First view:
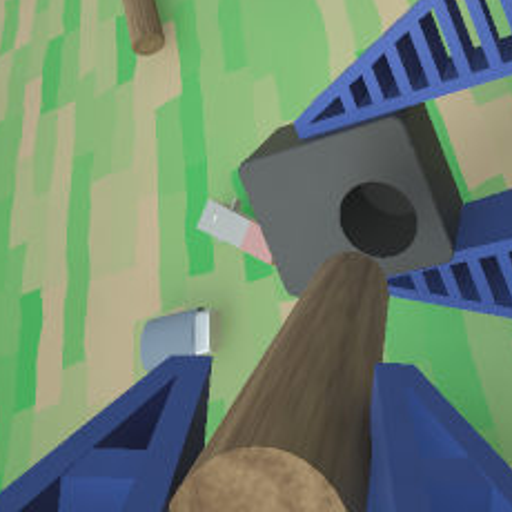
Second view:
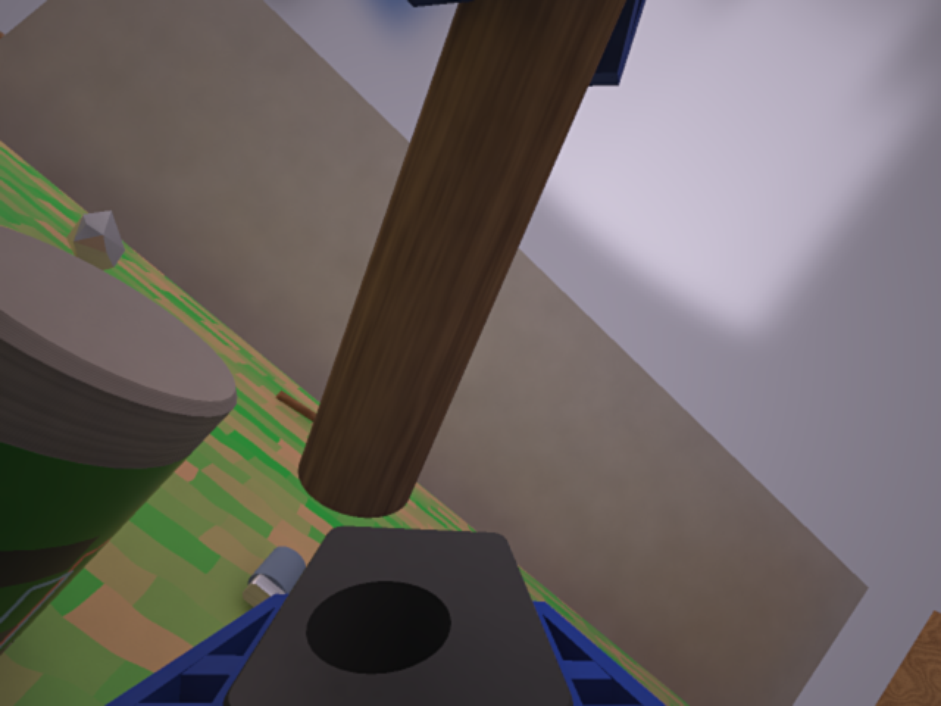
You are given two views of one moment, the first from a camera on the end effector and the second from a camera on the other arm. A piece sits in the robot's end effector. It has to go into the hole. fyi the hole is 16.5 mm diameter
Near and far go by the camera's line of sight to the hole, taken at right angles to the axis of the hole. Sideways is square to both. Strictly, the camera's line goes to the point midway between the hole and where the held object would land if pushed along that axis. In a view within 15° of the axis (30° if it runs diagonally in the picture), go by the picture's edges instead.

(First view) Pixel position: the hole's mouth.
[377, 220]
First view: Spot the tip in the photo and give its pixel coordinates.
[349, 294]
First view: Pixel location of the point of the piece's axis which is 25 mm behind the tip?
[332, 342]
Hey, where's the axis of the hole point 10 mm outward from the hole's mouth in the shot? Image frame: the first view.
[365, 248]
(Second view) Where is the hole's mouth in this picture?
[381, 619]
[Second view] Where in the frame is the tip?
[357, 476]
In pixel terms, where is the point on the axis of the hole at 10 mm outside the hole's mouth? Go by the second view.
[389, 533]
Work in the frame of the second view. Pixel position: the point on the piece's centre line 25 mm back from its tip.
[428, 294]
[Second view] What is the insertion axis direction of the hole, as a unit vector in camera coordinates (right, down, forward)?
[-0.08, 1.00, -0.04]
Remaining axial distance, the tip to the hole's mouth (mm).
15.4 mm
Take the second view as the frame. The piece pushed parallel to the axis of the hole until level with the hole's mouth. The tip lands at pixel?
[346, 599]
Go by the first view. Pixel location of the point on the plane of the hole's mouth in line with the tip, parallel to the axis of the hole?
[369, 245]
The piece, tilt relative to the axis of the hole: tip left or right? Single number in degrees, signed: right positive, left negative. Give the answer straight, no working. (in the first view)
-1
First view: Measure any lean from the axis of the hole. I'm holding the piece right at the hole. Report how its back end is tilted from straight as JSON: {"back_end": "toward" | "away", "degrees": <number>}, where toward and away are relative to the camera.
{"back_end": "toward", "degrees": 24}
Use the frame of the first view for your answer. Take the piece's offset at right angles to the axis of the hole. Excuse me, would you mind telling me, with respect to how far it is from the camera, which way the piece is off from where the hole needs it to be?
Too far from the camera
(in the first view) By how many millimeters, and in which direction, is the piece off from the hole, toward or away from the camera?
6.1 mm away from the camera
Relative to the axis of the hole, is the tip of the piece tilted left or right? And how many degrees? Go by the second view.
15° left
